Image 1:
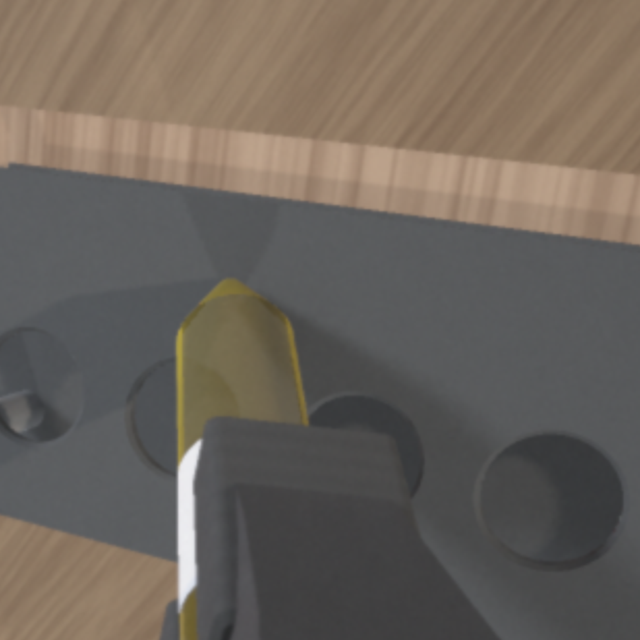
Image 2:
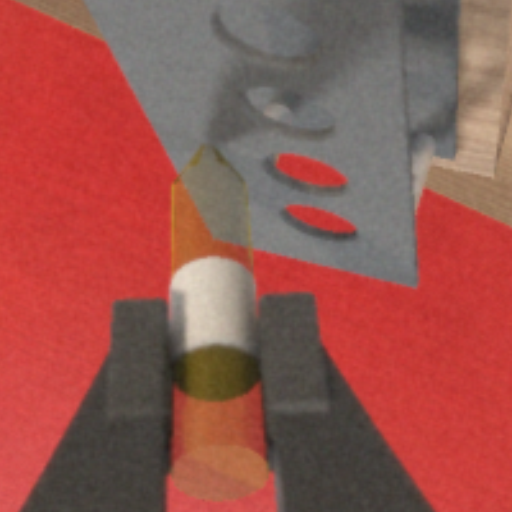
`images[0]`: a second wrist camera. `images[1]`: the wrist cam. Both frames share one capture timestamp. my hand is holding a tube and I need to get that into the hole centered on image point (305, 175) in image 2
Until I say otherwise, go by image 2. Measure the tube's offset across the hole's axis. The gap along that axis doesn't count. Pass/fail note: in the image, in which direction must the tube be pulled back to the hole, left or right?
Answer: Right
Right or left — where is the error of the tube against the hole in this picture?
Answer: Left
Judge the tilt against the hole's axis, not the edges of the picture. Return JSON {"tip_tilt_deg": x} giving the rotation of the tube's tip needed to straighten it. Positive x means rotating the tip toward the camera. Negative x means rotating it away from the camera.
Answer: {"tip_tilt_deg": 32}
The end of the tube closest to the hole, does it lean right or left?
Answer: It leans left.
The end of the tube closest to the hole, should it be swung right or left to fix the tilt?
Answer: It should be swung right.
